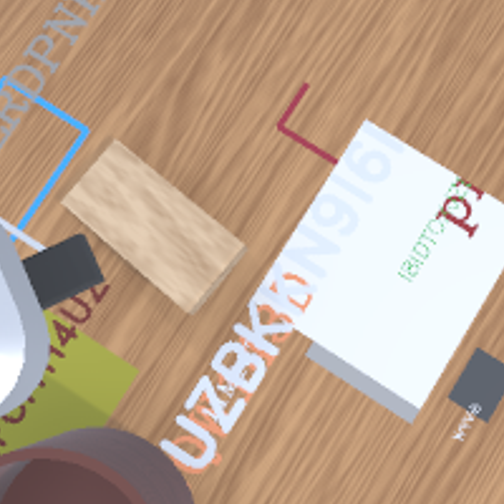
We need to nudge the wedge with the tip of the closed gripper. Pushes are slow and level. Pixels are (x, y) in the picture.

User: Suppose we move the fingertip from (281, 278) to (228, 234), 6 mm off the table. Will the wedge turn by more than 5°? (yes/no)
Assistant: yes
